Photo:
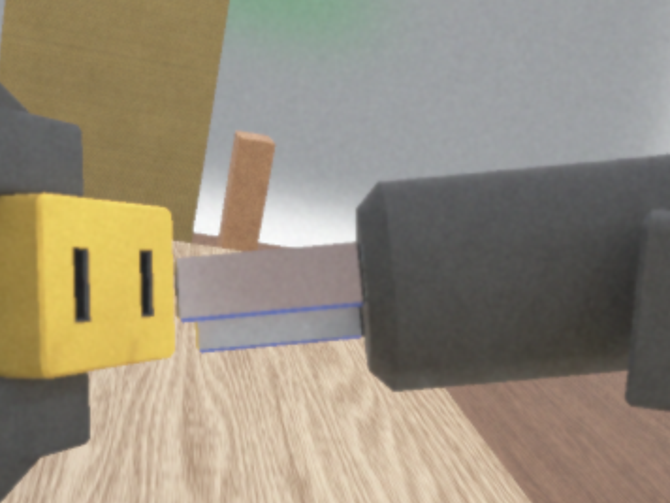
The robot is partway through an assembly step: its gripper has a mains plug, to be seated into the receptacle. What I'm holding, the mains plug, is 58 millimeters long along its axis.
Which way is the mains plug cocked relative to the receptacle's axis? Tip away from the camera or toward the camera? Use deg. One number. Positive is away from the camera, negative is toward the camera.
-21
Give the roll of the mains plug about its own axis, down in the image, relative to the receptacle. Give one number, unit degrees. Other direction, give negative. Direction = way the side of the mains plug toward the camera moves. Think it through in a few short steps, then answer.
Across its tip, its midline runs from (184, 280) to (187, 337)
Matched to the receptacle, that would run from (183, 278) to (188, 338)
So it's rolled about 17° up in the image
So: -17
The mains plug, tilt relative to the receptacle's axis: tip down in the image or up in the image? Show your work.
Tip at (186, 308)
30 mm back along its center line: (470, 282)
If it were straight, that would be at (467, 304)
The difference has a component of 21.8 px up in the image
At about 10.04 px/mm, that's 21.8 / 10.04 = 2.2 mm
Its back end leans asin(2.2 / 30) = 4° that way, so its tip points down in the image
So: Down
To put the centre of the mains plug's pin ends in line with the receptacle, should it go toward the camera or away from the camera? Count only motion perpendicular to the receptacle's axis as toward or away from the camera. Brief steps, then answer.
Tip at (186, 308), receptacle at (116, 284)
Gap along the axis ≈ 8.1 mm
Pushed straight in, it lands at (120, 309)
Its miss has a component of 4.1 px away from the camera
Scale that way ≈ 5.06 px/mm
Offset = 4.1 / 5.06 = 0.8 mm
So: Toward
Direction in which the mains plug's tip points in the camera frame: [-1.00, 0.09, 0.02]
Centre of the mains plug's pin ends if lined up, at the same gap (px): (181, 282)
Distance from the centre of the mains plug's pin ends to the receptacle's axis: 2.9 mm
